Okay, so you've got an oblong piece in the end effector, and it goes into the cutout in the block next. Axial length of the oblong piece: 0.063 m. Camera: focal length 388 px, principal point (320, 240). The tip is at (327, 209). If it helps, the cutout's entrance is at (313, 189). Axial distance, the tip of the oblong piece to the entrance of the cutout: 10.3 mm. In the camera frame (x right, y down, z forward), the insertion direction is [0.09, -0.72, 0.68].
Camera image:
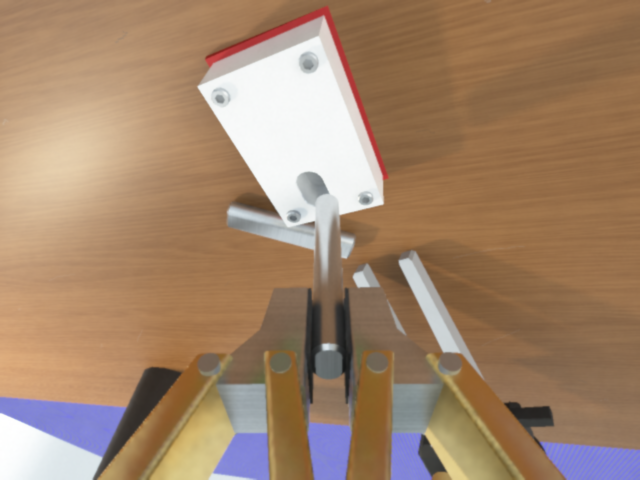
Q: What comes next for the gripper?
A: Swing the oblong piece's rear end 4 deg to the left and 6 deg away from the viewer, pivoting on its tip. Roll it 21 deg anticlockwise, as seen from its rear end. Move the oblong piece 6 mm to the left. Then slide it straight in.
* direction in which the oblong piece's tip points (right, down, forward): [0.01, -0.66, 0.75]
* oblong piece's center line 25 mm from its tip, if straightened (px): (321, 261)
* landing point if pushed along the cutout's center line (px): (329, 191)
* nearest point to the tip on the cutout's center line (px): (310, 207)
